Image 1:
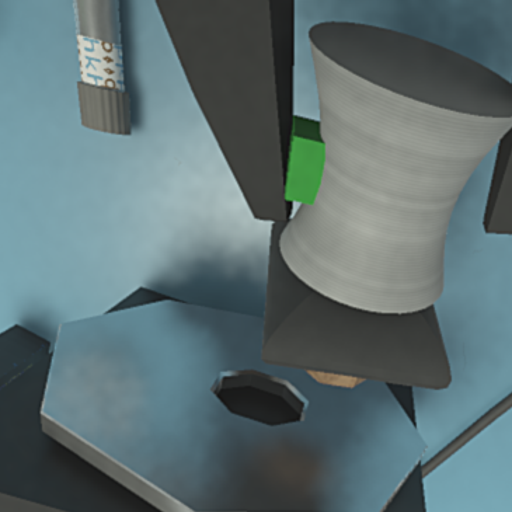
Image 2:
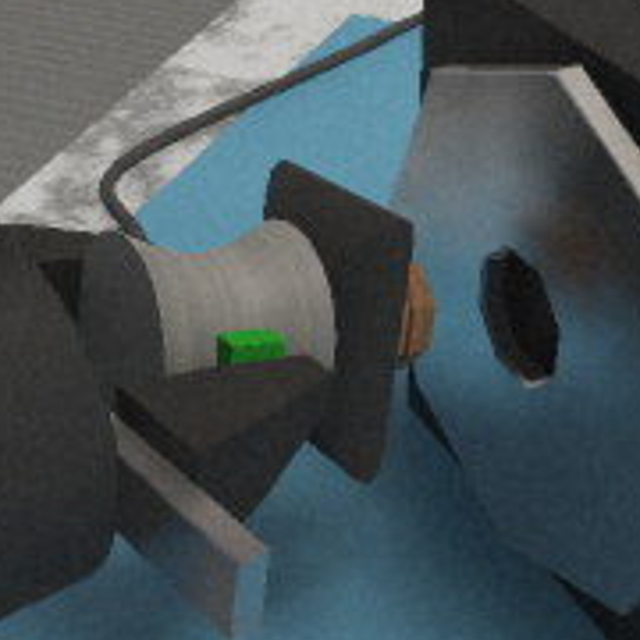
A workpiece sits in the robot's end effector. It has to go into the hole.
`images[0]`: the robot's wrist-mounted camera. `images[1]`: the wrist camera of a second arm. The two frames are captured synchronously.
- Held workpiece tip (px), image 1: (334, 358)
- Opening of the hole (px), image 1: (261, 395)
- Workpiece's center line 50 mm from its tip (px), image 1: (392, 163)
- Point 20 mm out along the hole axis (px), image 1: (277, 334)
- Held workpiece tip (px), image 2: (401, 309)
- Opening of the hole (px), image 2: (517, 317)
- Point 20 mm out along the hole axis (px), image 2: (432, 344)
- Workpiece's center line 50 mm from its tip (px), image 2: (190, 332)
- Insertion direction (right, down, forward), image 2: [0.90, -0.28, 0.34]
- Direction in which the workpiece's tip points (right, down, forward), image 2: [0.84, -0.11, 0.52]
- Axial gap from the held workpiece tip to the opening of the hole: 17.3 mm
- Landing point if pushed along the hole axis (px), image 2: (470, 288)
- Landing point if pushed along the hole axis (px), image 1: (317, 408)
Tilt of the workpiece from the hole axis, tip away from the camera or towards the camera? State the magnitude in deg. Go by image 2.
Away, 12°
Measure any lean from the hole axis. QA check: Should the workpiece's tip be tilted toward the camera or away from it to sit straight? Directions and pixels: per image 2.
The tip should be tilted 12° toward the camera.
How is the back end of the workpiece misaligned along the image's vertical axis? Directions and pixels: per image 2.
Tilted up
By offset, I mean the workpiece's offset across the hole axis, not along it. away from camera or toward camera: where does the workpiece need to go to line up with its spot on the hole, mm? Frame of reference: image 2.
toward camera, 15.7 mm
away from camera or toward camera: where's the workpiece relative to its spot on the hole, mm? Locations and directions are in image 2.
away from camera, 15.7 mm
